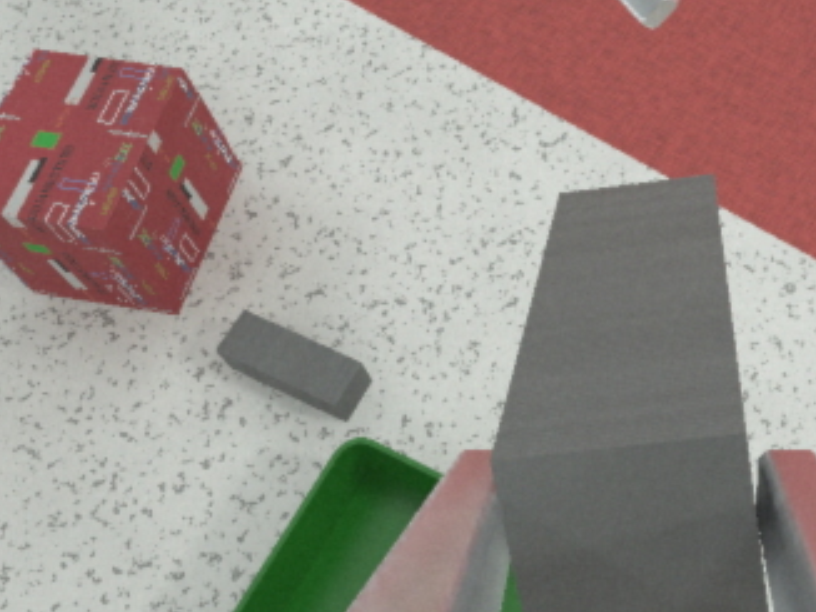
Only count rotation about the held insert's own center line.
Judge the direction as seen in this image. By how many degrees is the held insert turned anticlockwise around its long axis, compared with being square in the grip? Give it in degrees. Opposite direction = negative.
8.1
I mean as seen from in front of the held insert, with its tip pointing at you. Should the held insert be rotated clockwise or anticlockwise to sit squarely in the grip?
Anticlockwise
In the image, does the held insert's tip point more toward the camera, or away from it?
Away
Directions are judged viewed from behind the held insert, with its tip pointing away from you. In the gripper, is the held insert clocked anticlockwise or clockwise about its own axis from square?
Anticlockwise
